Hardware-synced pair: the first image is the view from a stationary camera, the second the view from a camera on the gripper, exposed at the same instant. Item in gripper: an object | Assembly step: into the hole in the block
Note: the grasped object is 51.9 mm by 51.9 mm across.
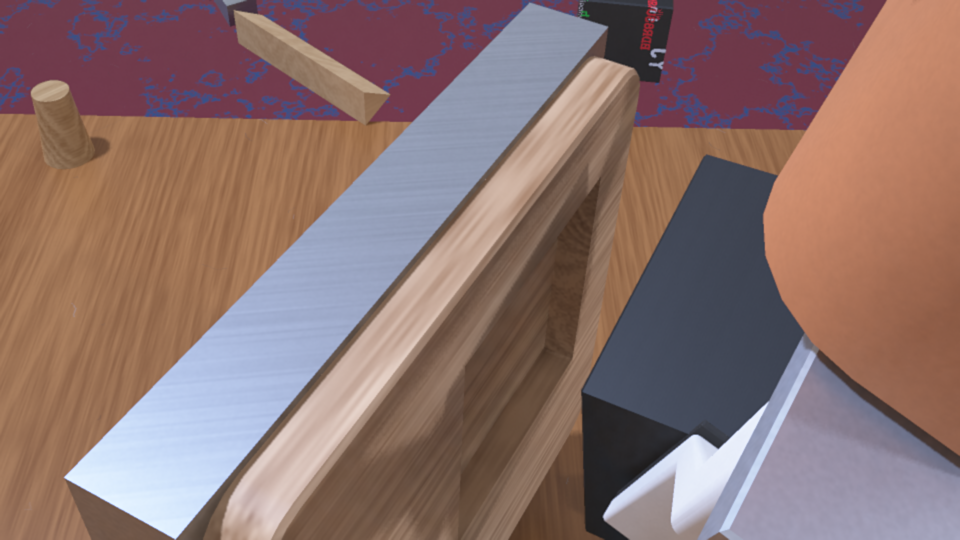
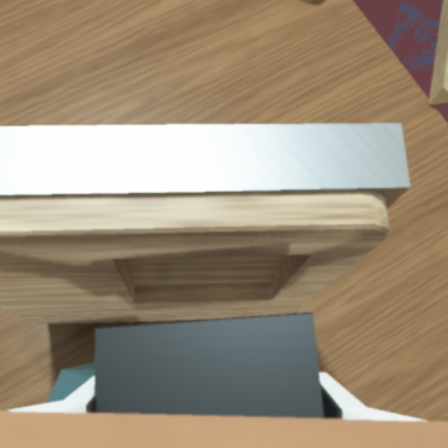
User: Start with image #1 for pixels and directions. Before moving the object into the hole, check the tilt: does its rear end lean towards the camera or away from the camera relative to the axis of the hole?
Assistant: towards
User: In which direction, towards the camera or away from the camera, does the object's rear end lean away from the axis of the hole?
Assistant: towards
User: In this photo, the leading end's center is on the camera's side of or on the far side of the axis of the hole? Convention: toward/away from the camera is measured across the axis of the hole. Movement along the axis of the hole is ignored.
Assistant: camera's side
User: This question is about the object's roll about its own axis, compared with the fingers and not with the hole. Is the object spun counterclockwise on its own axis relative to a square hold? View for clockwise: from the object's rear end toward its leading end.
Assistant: yes
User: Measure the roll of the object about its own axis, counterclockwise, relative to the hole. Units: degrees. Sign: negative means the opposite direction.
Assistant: 10.5
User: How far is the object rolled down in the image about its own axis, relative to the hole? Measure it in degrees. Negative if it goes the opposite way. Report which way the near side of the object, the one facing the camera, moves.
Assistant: 10.5
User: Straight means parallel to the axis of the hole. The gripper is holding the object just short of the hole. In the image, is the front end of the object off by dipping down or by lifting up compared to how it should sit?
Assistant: down
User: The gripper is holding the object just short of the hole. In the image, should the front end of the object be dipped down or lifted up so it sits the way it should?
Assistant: up
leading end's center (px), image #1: [641, 349]
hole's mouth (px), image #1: [528, 361]
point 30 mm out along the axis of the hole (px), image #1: [670, 422]
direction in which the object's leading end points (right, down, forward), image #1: [-0.88, -0.32, 0.34]
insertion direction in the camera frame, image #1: [-0.88, -0.36, 0.31]
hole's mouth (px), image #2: [207, 283]
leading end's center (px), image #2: [213, 339]
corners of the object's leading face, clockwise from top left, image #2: [95, 327], [312, 311], [297, 347], [150, 356]
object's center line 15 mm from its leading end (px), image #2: [215, 390]
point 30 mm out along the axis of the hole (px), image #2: [211, 371]
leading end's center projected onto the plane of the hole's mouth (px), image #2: [210, 269]
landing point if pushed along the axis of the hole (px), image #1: [534, 305]
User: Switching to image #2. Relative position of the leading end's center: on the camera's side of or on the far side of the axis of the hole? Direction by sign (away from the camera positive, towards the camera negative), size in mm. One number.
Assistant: -16.3
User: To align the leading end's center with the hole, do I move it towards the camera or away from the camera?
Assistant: away
